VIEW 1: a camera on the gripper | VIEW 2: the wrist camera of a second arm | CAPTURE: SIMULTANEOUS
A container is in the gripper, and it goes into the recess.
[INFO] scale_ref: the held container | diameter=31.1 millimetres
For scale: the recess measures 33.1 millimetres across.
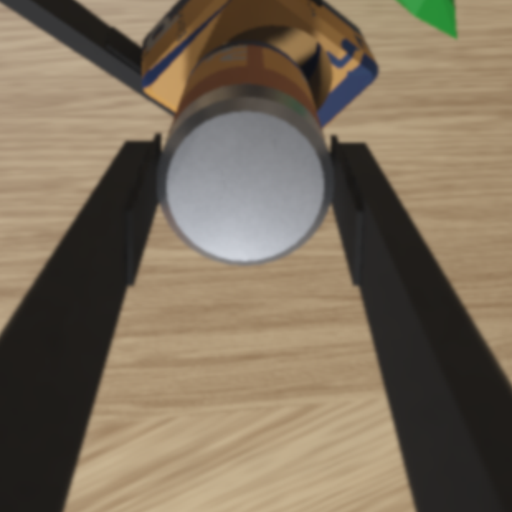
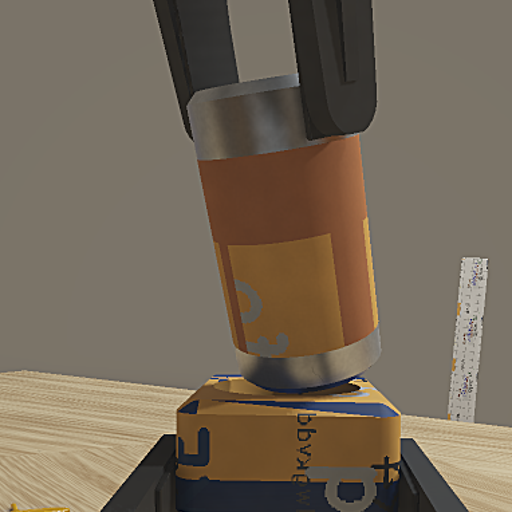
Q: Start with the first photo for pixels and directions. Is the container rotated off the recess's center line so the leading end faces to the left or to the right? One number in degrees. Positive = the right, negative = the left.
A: 3
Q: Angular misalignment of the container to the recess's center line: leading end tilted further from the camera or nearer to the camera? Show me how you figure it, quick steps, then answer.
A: If it were straight, the container would be seen about 35° from end-on
It's seen about 15° from end-on
Its rear end leans 35 - 15 = 20° nearer to the camera, so its leading end points further from the camera
Answer: Further
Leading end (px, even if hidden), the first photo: (246, 100)
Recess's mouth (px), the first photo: (268, 82)
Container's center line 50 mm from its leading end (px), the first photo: (245, 171)
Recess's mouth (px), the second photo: (286, 385)
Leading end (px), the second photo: (310, 365)
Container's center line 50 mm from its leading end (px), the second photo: (274, 124)
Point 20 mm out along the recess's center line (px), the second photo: (288, 296)
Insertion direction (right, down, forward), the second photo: [-0.02, 1.00, 0.06]
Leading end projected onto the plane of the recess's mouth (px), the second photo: (310, 388)
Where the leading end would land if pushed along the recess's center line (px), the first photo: (244, 89)
